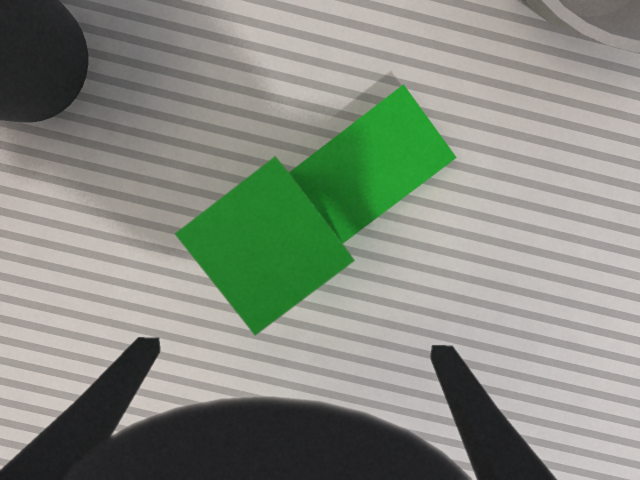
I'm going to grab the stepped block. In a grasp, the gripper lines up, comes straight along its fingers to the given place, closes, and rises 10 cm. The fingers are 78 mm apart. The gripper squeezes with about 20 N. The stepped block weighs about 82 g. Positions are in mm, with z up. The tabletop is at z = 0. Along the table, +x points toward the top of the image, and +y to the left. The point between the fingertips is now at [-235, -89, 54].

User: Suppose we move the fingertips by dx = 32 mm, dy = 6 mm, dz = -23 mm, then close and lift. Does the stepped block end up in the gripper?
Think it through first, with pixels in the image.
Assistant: Open fingertips: [163, 227] and [395, 233]
Their height above the table: 31 mm
Way in: clear.
The fingers overlap it by 33 mm from their tips.
Width at the pads: 46 mm
Once gripped, the pads press on it head-on.
Weight: about 82 g
Center of mass: [299, 221]
The pads can hold that.
Answer: Yes
